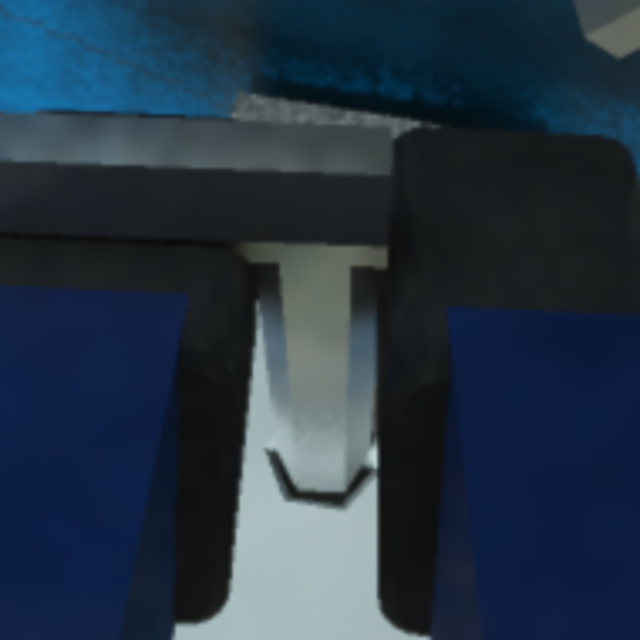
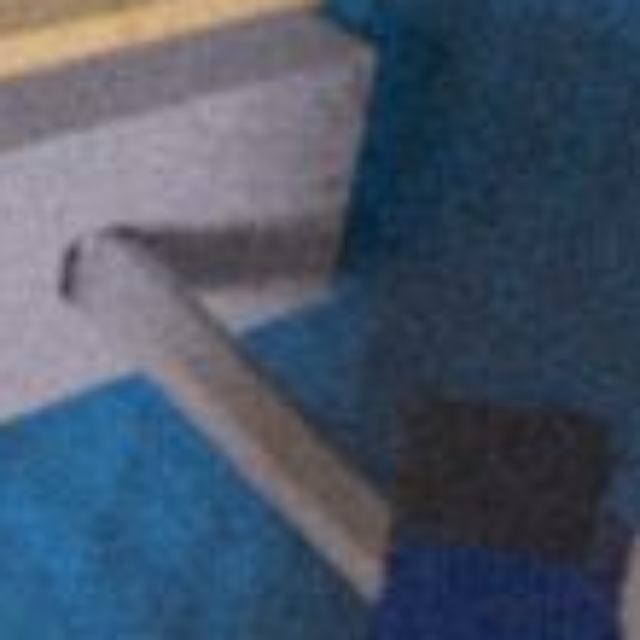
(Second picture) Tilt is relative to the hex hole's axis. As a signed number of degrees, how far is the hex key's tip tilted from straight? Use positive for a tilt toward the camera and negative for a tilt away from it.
-9°

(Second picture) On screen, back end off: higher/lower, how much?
Lower, 8°

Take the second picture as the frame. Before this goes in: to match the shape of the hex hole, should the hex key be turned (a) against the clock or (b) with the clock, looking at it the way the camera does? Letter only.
b

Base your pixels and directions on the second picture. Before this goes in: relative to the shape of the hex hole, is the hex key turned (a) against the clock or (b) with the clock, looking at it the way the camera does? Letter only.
a

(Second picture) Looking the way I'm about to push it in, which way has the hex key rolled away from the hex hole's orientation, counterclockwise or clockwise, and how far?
Counterclockwise, 8°.
